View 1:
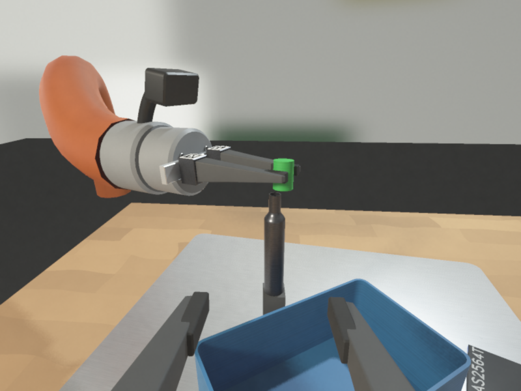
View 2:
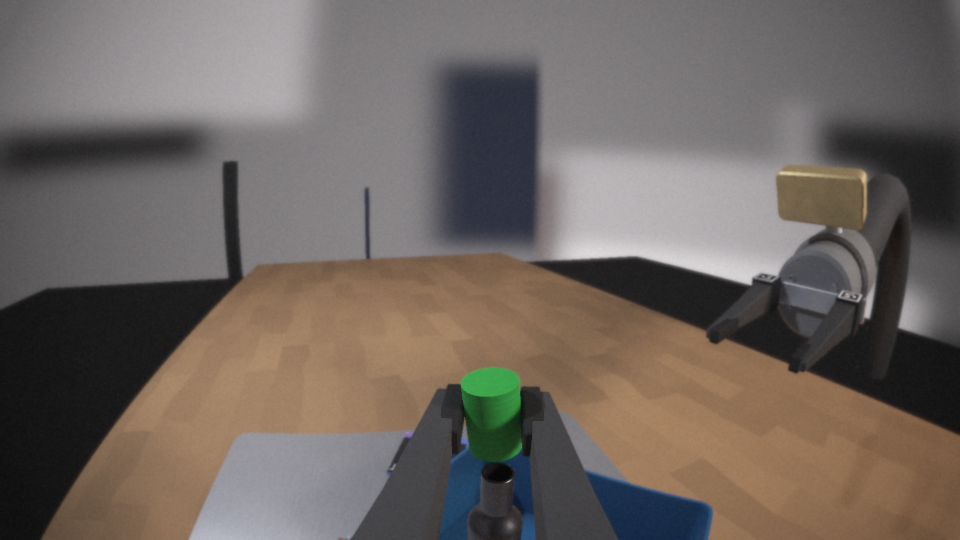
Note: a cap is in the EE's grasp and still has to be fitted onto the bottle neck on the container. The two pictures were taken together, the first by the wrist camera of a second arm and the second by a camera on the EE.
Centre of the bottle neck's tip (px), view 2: (498, 472)
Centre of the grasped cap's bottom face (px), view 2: (495, 445)
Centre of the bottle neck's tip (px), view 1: (274, 194)
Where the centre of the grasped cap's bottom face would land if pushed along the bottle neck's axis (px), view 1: (282, 195)
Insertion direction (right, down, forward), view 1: [0.01, 0.93, 0.37]

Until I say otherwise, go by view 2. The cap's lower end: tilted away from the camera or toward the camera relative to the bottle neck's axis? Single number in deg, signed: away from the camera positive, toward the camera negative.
+2.1

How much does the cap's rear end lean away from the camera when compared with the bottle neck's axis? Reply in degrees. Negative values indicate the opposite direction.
-2.1
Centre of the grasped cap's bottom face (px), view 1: (282, 188)

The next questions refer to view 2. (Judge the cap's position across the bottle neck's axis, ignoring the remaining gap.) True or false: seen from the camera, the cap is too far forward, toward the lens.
False

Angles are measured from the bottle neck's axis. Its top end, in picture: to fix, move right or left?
right
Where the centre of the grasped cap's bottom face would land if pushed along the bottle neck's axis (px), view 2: (494, 458)
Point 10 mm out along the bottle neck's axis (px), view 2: (499, 446)
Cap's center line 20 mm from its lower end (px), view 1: (283, 164)
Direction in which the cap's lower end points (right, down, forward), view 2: [0.08, 0.97, 0.22]

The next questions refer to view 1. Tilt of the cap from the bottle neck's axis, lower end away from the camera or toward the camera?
Toward

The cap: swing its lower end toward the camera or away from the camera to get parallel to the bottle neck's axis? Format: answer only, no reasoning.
Away

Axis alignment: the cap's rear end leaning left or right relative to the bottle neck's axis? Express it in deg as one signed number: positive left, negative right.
-0.7
